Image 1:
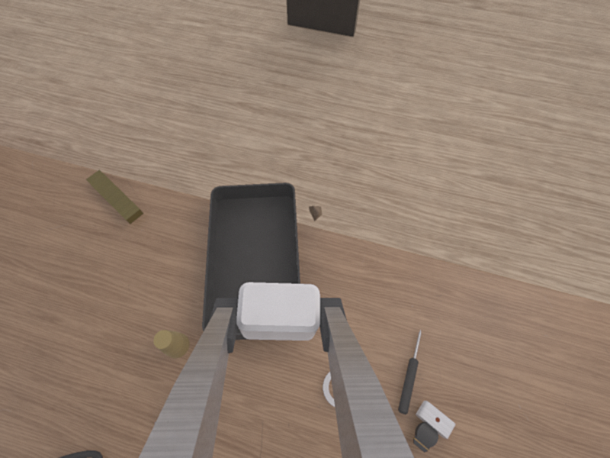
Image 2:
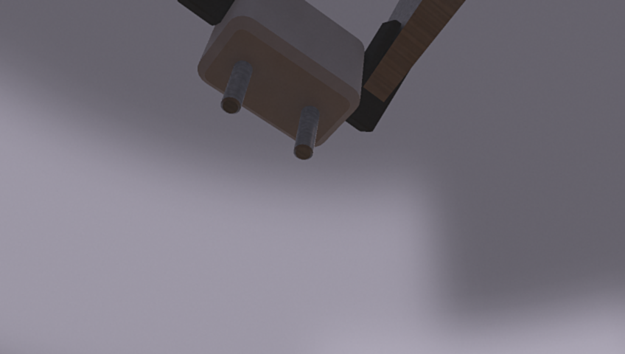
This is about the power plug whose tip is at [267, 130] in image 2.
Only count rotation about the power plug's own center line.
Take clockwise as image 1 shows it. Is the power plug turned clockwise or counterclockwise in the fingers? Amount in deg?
Clockwise, 2°
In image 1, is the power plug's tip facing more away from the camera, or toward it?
Away
